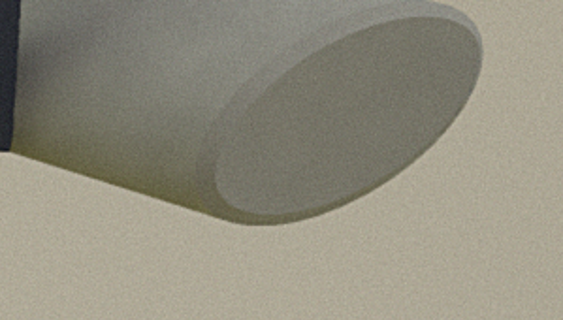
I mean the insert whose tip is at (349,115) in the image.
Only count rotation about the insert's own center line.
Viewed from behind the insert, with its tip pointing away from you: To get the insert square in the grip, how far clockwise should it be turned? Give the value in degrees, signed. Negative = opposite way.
-29.8
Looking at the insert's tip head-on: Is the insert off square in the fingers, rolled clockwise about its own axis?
No
